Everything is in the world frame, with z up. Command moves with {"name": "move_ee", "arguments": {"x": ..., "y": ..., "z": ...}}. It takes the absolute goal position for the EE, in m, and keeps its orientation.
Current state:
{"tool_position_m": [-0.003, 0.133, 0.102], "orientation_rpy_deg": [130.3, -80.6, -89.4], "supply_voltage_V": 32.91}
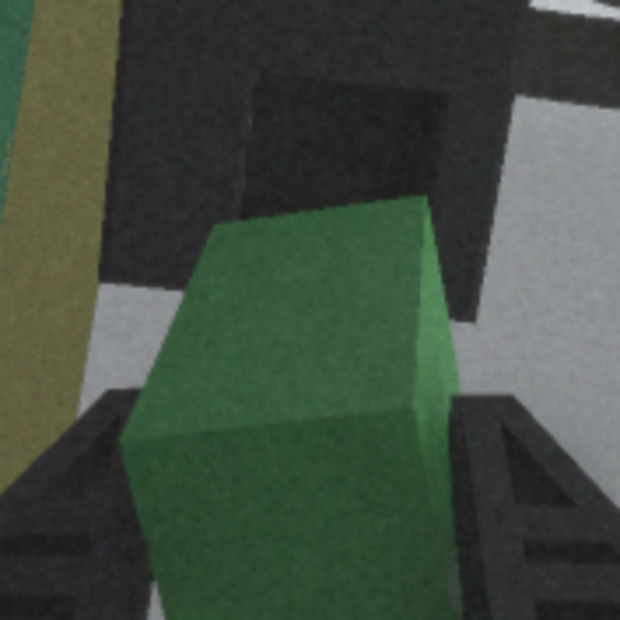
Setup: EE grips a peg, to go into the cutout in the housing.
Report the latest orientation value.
[130.3, -80.6, -89.4]
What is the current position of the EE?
[-0.003, 0.133, 0.102]
